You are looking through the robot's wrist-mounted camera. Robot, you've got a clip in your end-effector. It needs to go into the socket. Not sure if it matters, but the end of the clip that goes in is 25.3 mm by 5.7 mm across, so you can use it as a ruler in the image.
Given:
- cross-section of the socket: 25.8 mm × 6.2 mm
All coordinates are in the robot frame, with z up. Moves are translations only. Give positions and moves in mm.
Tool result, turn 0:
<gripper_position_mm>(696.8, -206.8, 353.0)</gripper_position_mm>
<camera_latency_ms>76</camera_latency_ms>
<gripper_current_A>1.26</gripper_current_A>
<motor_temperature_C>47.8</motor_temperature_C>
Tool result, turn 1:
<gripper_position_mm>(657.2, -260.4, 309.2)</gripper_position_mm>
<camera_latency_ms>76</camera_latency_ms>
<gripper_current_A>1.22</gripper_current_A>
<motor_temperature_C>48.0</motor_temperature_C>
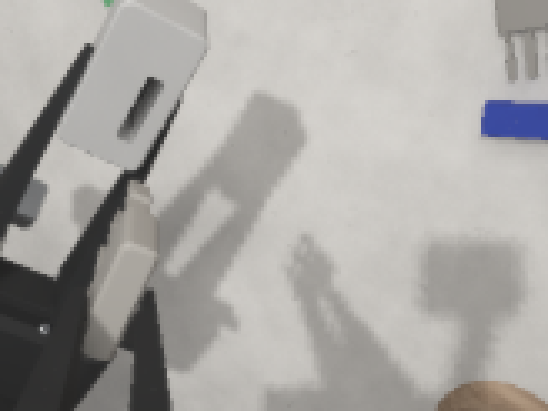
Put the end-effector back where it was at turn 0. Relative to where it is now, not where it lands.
(39.6, 53.6, 43.8)
